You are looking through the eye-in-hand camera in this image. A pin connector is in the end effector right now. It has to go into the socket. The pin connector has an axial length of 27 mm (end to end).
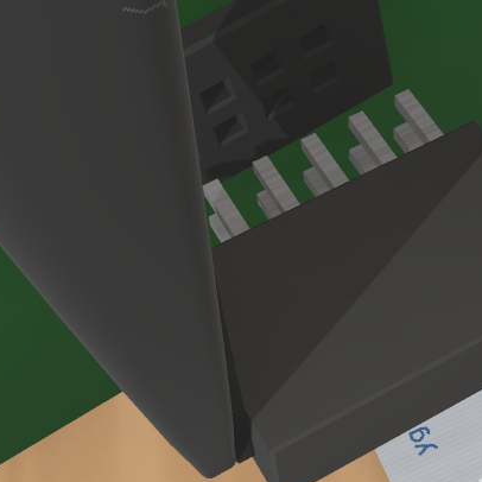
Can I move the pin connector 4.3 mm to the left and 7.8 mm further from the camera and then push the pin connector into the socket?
Not yet. That move goes the wrong way. Swing the pin connector's tail end 2° nearer to the camera, pivoting on its leading end. Twist it 7° anticlockwise, as seen from its tail end. Move the pin connector 4.3 mm to the left and 7.8 mm nearer to the camera. Then slide it straight in.
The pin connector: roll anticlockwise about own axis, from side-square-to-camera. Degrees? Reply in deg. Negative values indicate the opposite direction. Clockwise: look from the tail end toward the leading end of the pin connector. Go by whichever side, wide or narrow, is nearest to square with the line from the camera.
-17
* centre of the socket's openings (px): (200, 127)
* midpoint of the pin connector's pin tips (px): (285, 168)
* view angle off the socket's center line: 52°
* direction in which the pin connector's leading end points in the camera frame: [-0.51, -0.75, 0.42]
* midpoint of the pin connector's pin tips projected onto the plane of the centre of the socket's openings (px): (267, 143)
